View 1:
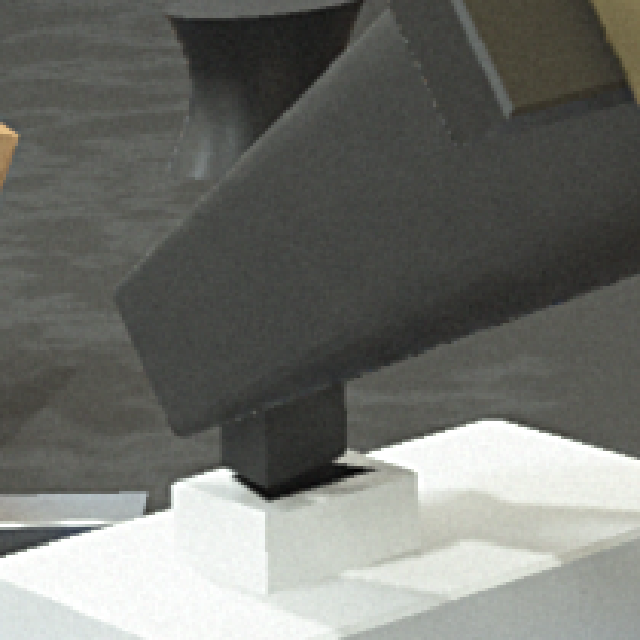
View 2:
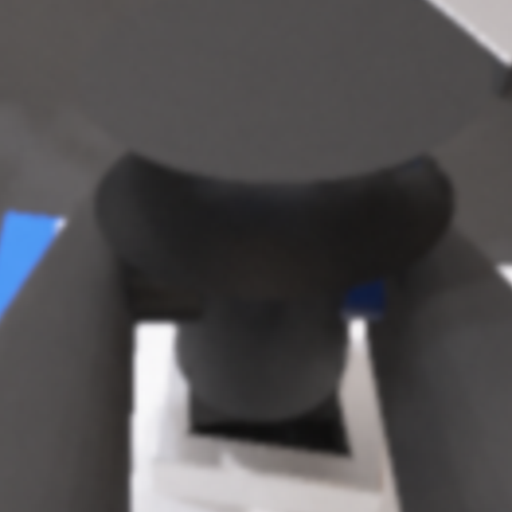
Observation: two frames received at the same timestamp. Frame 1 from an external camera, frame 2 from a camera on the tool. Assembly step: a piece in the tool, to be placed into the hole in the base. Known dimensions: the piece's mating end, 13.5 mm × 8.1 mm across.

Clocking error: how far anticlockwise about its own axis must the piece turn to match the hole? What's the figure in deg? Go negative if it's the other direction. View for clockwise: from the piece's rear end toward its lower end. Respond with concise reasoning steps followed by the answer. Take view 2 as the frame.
Across its lower end, its midline runs from (190, 384) to (324, 380)
Matched to the hole, that would run from (191, 373) to (324, 391)
So it's rolled about 11° anticlockwise
=> -11
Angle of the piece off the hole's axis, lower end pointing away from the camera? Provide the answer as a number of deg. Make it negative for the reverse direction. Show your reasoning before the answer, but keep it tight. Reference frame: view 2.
Lower end at (257, 382)
30 mm back along its center line: (271, 224)
If it were straight, that would be at (270, 224)
The difference has a component of 0.3 px further from the camera
At about 11.46 px/mm, that's 0.3 / 11.46 = 0.0 mm
Its rear end leans asin(0.0 / 30) = 0° that way
=> 0
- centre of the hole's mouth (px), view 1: (295, 475)
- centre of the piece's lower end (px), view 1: (278, 465)
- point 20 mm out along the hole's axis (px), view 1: (290, 292)
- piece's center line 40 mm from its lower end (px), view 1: (269, 93)
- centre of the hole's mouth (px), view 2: (274, 398)
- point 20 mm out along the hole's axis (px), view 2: (284, 302)
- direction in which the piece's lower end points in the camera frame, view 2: [0.04, 0.56, 0.83]
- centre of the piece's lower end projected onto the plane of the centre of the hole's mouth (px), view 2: (257, 388)
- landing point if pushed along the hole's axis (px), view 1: (278, 477)
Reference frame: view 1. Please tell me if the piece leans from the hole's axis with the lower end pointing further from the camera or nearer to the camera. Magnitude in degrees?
0 deg
